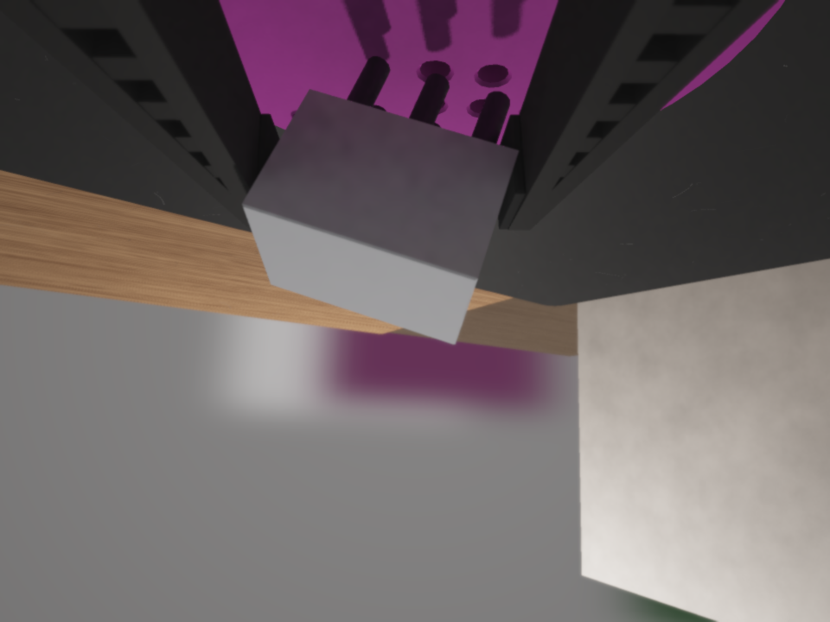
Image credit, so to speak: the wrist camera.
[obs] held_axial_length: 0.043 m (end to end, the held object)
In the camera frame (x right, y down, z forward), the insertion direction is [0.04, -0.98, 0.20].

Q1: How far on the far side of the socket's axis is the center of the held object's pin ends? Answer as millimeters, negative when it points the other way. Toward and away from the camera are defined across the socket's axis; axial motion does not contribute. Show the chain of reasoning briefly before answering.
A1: Leading end at (434, 108), socket at (487, 93)
Gap along the axis ≈ 8.8 mm
Pushed straight in, it lands at (436, 69)
Its miss has a component of 24.4 px nearer to the camera
Scale that way ≈ 2.9 px/mm
Offset = 24.4 / 2.9 = 8.4 mm
Answer: -8.4
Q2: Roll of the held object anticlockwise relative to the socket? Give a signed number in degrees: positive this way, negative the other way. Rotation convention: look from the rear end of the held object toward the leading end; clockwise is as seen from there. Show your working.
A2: Across its leading end, its midline runs from (370, 89) to (499, 127)
Matched to the socket, that would run from (370, 88) to (499, 128)
So it's rolled about 1° anticlockwise
Answer: 1
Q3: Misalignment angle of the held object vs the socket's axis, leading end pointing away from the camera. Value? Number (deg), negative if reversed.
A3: 16
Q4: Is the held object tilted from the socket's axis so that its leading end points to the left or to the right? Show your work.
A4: Leading end at (434, 108)
30 mm back along its center line: (384, 223)
If it were straight, that would be at (429, 250)
The difference has a component of 41.4 px to the left
At about 5.42 px/mm, that's 41.4 / 5.42 = 7.6 mm
Its rear end leans asin(7.6 / 30) = 15° that way, so its leading end points to the right
Answer: Right
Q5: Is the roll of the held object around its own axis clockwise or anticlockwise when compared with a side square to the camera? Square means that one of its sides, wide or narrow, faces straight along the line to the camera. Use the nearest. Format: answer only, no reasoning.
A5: Anticlockwise
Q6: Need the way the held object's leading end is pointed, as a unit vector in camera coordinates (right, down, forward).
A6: [0.31, -0.85, 0.43]
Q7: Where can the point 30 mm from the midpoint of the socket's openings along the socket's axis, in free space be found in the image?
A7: (485, 223)
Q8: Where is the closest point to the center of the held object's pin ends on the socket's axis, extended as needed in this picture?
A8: (487, 130)
